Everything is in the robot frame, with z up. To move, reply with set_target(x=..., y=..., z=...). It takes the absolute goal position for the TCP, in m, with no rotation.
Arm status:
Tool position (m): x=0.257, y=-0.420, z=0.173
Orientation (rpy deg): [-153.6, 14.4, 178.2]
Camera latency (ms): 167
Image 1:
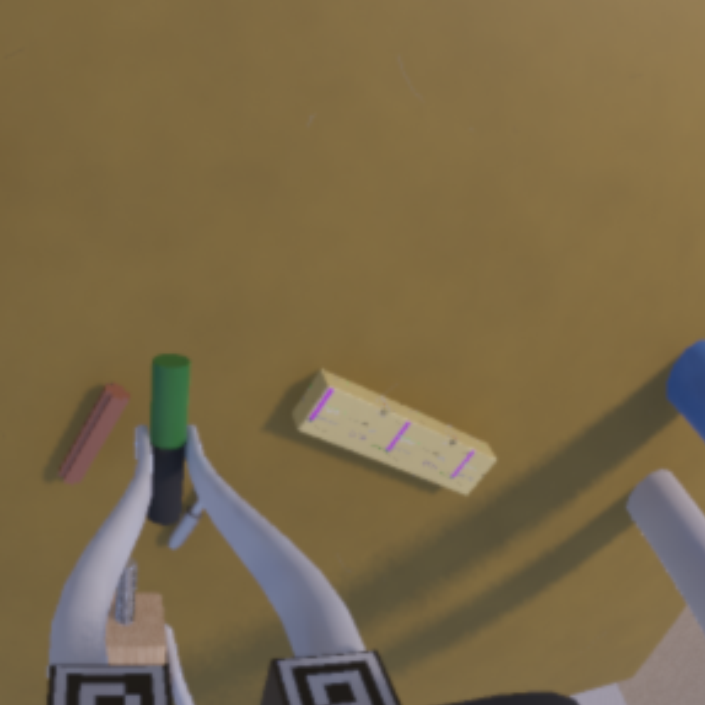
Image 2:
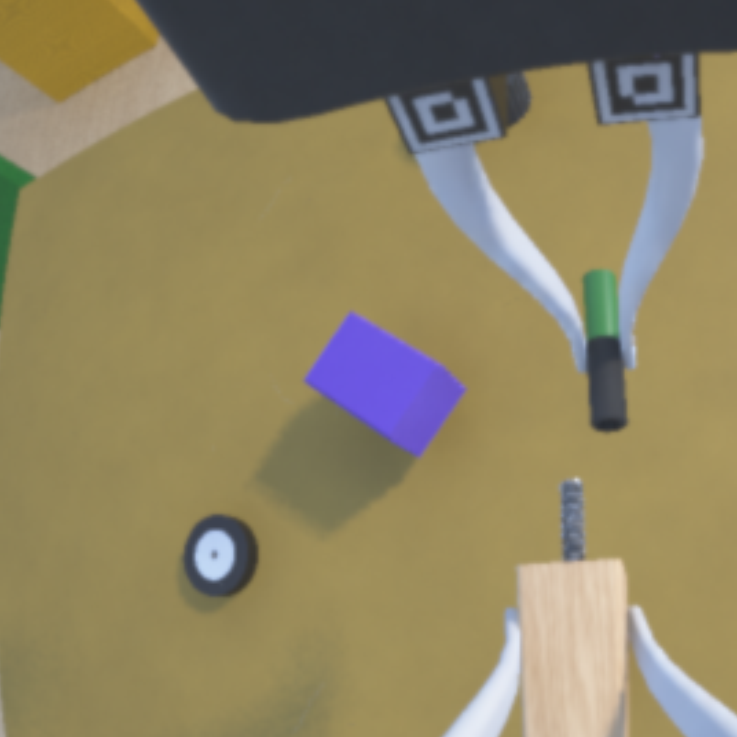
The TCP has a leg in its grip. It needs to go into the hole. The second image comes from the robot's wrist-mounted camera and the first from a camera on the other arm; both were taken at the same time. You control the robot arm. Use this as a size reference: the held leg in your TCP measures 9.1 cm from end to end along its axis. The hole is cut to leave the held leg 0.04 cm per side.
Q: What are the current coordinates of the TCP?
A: x=0.257, y=-0.420, z=0.173

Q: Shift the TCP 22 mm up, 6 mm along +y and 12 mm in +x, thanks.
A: set_target(x=0.269, y=-0.414, z=0.195)
